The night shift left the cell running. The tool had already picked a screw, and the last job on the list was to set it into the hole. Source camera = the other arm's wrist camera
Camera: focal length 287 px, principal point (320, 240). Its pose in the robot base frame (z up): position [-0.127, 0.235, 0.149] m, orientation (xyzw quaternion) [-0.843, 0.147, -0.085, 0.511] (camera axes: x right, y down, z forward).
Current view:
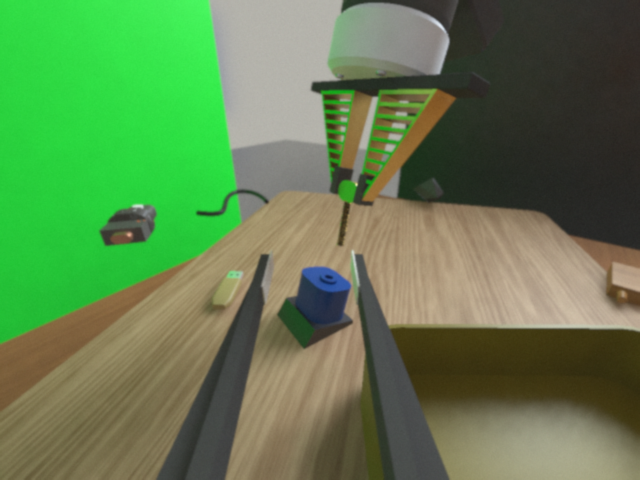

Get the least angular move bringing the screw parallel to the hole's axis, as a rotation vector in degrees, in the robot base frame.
[3, 3, -1]
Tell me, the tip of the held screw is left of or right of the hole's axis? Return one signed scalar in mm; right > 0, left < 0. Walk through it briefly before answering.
Tip at (340, 245), hole at (328, 276)
Gap along the axis ≈ 24.4 mm
Pushed straight in, it lands at (331, 277)
Its miss has a component of 3.2 px right
Scale that way ≈ 1.46 px/mm
Offset = 3.2 / 1.46 = 2.2 mm
Answer: +2.2
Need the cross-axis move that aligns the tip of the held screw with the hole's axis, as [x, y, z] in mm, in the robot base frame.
[-1.8, 1.2, 0.4]
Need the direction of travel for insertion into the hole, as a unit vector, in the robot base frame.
[-0.25, -0.06, -0.97]
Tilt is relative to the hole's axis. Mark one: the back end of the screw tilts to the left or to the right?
left
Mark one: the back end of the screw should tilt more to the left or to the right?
right
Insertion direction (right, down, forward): [-0.21, 0.92, 0.32]
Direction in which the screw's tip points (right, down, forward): [-0.14, 0.95, 0.29]
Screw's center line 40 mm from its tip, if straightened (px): (355, 185)
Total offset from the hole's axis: 2.2 mm
